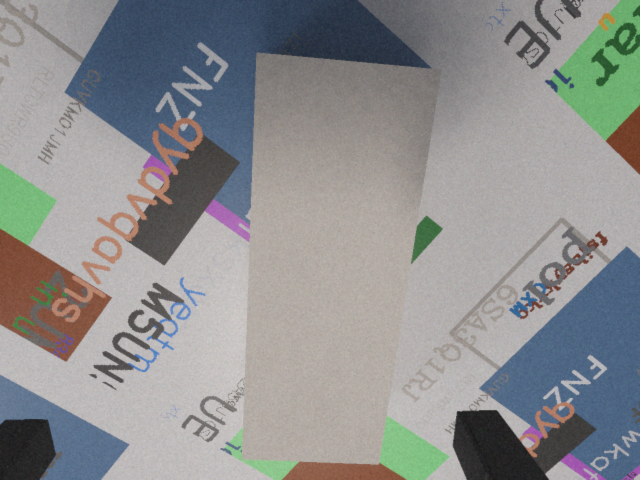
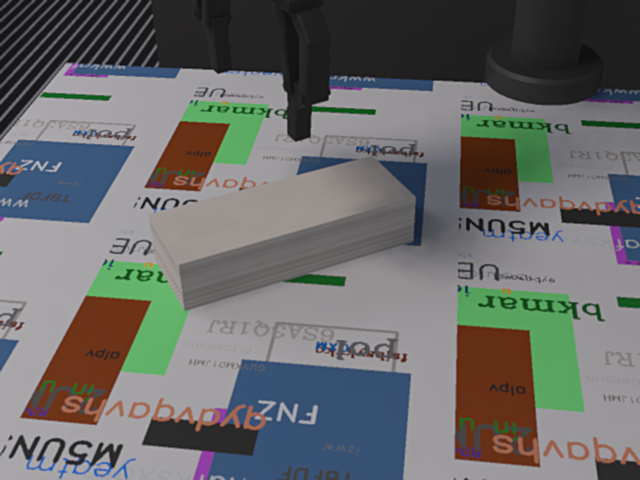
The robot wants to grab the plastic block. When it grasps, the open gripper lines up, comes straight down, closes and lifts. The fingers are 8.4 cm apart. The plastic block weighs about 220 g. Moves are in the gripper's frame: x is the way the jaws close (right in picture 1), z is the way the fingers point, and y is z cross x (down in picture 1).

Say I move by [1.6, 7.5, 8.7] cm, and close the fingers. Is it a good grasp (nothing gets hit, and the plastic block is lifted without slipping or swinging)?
No
